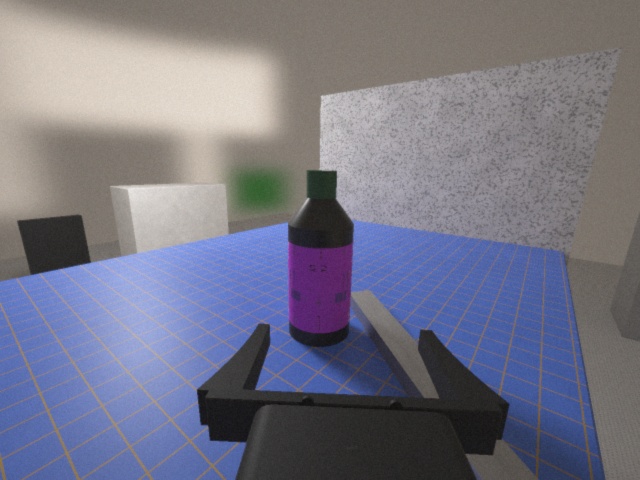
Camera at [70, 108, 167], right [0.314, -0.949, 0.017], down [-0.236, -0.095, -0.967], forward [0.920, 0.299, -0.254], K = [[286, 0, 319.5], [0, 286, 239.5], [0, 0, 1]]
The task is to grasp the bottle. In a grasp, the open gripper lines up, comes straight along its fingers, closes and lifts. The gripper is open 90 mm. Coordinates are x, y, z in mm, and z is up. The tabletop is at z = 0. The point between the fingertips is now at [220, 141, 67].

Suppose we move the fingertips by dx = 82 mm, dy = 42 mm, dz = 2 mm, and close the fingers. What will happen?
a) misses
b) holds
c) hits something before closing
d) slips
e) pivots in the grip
d

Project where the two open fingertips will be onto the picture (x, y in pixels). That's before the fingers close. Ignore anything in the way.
[271, 275] and [370, 278]
